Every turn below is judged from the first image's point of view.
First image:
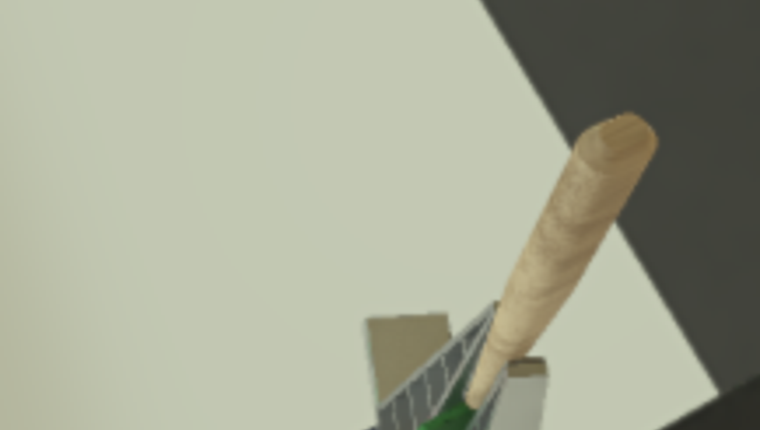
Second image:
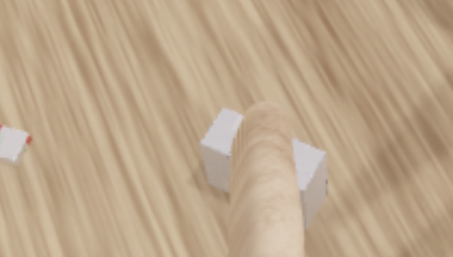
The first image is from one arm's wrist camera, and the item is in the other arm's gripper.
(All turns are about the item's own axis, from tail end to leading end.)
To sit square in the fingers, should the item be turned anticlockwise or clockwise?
clockwise
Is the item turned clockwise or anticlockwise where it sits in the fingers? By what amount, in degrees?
24° anticlockwise
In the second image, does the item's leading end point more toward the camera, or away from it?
away
